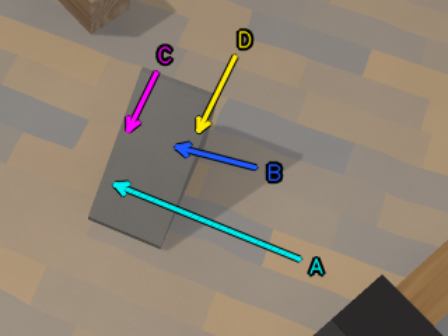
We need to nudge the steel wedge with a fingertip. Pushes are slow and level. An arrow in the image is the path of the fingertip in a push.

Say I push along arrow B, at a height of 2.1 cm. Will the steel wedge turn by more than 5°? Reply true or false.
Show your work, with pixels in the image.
The push goes from [255, 167] to [177, 147].
In the image, it goes mostly left.
The center of mass is at [157, 150]. Projected to the push's height, it's at [158, 141].
The push's line passes through the center of mass.
Pushing left, through the center of mass, slides it with almost no turn.
Answer: false
